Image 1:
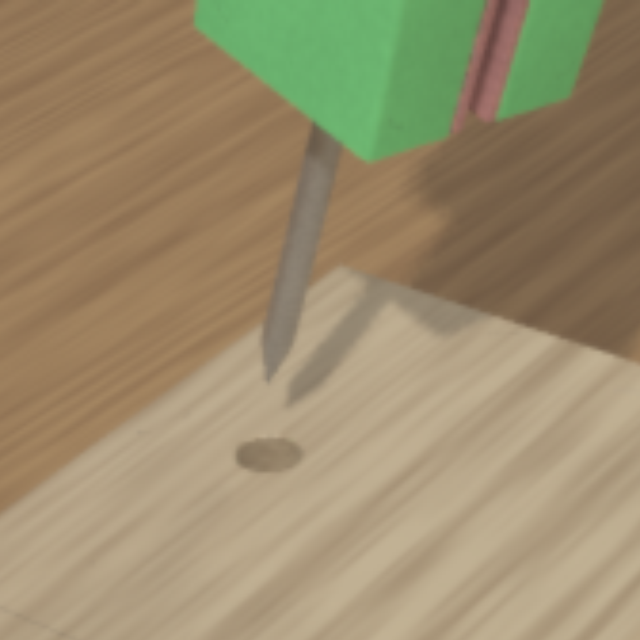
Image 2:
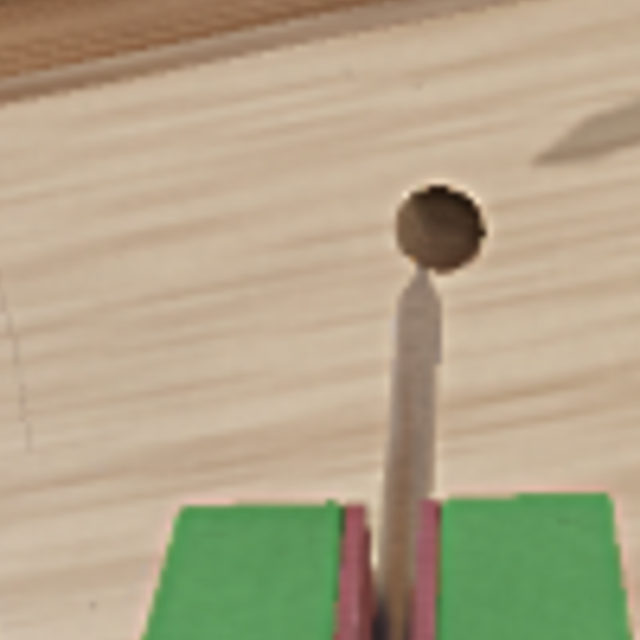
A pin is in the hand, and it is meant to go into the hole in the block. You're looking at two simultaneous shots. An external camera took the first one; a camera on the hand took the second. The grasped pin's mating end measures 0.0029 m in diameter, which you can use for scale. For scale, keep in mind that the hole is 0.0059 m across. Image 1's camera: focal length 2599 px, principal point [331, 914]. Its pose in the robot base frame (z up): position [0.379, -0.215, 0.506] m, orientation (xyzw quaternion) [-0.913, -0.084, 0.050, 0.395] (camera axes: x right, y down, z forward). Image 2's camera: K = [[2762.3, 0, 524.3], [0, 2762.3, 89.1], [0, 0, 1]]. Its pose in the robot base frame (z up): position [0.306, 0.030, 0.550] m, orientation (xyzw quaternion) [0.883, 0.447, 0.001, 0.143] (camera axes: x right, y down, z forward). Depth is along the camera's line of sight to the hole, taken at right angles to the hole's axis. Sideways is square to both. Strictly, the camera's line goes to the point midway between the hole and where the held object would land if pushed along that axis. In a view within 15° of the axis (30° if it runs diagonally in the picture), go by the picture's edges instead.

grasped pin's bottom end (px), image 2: [421, 269]
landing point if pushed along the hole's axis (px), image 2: [440, 233]
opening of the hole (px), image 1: [269, 453]
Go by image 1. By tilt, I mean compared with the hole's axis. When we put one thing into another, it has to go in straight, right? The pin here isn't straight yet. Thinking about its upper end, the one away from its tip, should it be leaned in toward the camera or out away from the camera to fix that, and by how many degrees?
Out away from the camera, 5 degrees.
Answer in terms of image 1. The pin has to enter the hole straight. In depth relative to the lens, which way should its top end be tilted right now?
Away from the lens
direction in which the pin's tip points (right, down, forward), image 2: [0.00, -0.46, 0.89]
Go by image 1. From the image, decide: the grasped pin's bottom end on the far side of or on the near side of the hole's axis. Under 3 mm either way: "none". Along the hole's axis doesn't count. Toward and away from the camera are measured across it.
none
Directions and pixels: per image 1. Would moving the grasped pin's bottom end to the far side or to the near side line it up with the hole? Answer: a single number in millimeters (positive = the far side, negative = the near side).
+0.2
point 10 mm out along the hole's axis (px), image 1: [264, 353]
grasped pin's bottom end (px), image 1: [267, 381]
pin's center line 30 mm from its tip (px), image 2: [403, 561]
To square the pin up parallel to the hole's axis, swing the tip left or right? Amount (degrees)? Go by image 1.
right, 13 deg
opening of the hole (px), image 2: [440, 229]
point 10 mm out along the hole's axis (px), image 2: [415, 278]
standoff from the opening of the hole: 7.5 mm
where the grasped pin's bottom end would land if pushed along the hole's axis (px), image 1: [271, 454]
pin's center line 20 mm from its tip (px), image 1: [316, 180]
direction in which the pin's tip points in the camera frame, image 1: [-0.21, 0.66, 0.72]
